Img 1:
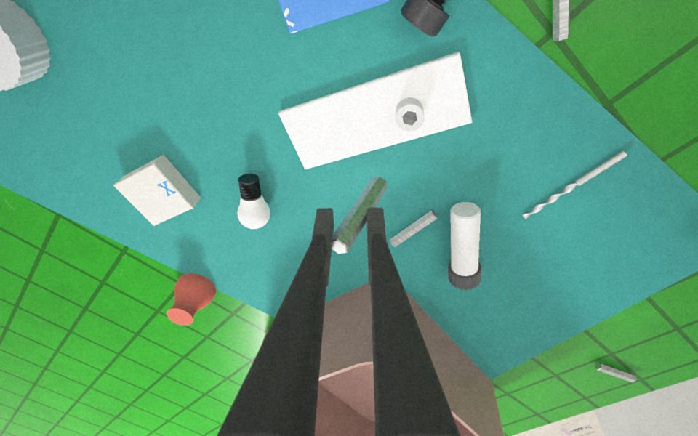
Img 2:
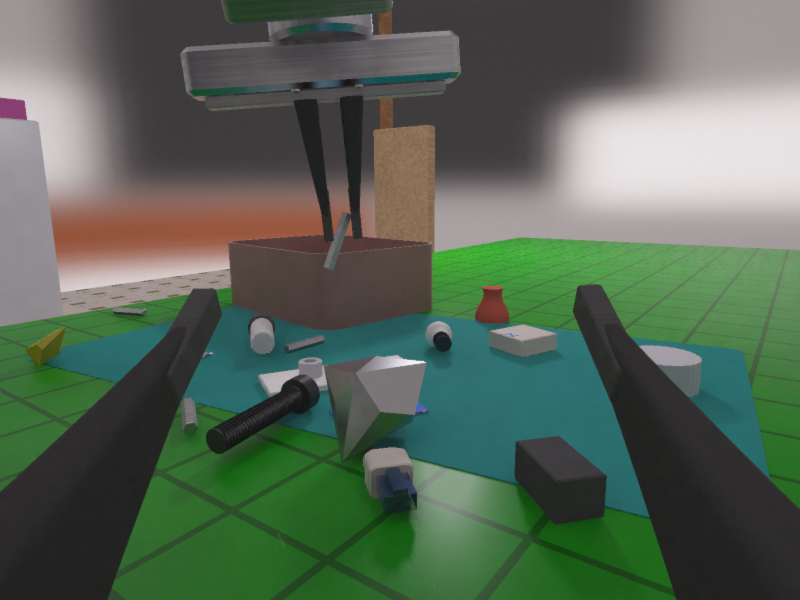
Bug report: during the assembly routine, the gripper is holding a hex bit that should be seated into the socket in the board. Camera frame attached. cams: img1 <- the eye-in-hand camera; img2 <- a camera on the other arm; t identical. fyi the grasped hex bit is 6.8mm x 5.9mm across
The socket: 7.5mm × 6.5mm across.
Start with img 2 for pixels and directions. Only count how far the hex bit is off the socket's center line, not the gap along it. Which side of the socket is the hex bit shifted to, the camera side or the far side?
The far side, 3.3 mm.

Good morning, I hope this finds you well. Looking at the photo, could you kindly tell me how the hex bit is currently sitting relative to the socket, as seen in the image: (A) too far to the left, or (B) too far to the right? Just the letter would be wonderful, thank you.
B

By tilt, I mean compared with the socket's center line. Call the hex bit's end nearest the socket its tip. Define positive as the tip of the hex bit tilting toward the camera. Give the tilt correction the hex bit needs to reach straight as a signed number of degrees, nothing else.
-7

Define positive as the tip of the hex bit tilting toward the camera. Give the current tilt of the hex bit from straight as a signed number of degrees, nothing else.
7

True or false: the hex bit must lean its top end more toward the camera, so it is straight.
True

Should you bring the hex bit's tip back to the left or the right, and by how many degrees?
The right, 21°

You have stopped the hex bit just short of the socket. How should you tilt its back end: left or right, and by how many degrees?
Left, 21°
